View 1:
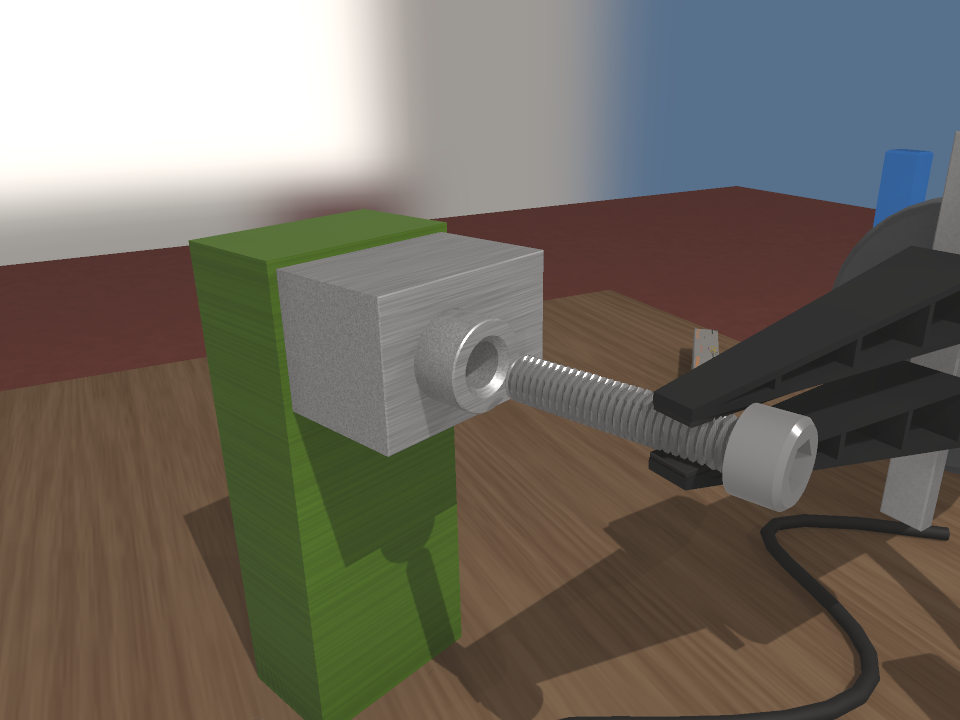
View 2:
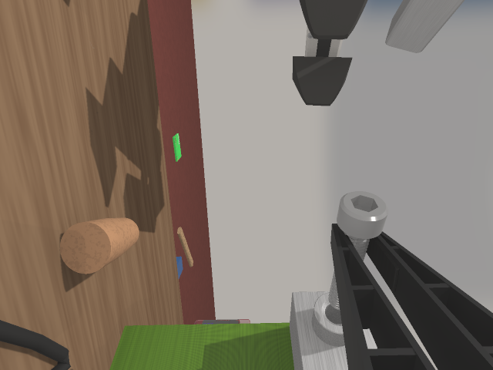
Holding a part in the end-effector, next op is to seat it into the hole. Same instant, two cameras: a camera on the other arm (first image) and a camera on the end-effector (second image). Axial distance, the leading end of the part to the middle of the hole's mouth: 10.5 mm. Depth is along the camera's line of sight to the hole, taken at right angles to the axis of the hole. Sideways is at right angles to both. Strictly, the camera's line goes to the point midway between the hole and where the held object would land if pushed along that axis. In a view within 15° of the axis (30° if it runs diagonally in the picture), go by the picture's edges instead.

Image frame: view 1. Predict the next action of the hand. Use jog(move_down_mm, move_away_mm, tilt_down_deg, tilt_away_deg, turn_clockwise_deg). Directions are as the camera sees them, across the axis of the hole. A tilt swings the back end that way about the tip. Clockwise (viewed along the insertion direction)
jog(0.0, 0.0, 0, 0, 0)
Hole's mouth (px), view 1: [488, 367]
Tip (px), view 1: [519, 377]
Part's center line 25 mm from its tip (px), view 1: [606, 404]
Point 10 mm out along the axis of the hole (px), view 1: [518, 376]
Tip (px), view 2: [339, 300]
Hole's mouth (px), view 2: [336, 311]
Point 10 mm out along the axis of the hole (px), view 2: [339, 301]
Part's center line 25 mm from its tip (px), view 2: [346, 271]
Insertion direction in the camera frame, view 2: [0.04, 0.81, 0.59]
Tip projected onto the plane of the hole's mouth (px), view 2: [336, 311]
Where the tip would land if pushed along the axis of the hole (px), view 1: [487, 367]
